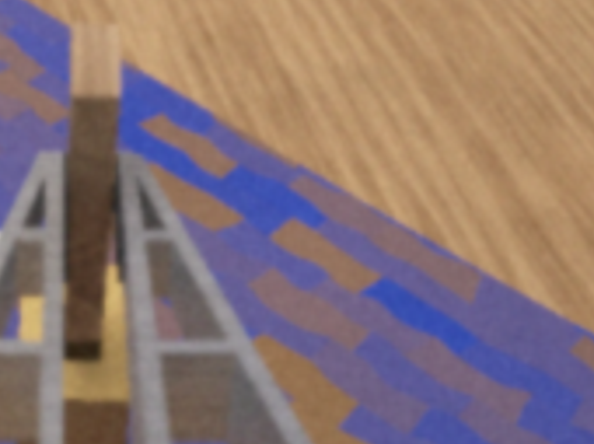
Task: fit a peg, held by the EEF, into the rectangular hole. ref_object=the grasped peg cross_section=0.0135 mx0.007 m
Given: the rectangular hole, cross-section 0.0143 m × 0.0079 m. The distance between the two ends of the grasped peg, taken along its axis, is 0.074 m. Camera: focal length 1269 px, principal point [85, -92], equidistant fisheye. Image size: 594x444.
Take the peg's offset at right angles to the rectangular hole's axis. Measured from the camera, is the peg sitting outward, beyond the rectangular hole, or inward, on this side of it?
Inward

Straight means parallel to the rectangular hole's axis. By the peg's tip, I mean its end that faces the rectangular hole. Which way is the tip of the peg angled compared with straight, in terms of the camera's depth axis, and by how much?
Away from the camera, 7°
